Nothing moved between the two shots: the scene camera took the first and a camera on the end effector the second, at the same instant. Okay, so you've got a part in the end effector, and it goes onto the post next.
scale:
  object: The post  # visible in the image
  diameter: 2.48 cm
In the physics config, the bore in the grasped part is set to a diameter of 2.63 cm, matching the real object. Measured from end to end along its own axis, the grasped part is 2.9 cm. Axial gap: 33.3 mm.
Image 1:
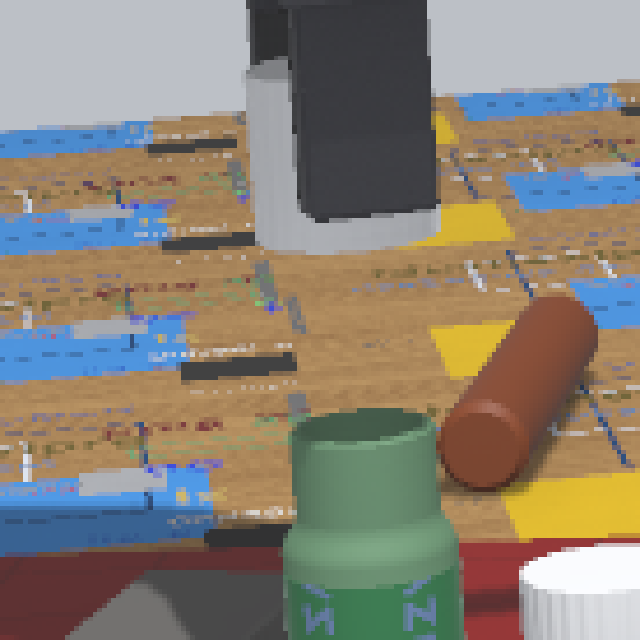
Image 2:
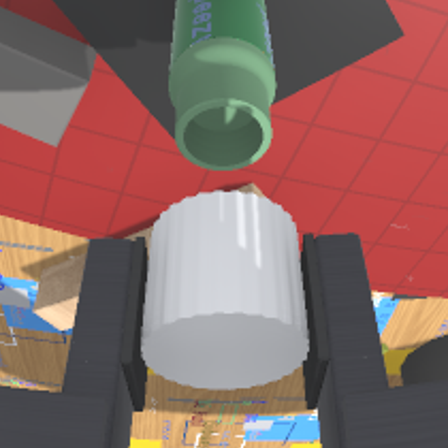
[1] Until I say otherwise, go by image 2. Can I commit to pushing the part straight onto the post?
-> Yes. It's lined up and straight, so guide it straight on.
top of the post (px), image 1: (361, 426)
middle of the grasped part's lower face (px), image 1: (348, 234)
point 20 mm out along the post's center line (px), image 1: (354, 311)
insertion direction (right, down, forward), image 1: [0.05, 0.99, 0.16]
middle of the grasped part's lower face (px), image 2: (224, 239)
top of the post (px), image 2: (223, 137)
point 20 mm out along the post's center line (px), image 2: (224, 195)
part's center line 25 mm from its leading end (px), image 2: (225, 338)
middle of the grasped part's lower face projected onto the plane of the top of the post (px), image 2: (222, 137)
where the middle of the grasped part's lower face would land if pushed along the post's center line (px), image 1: (361, 425)
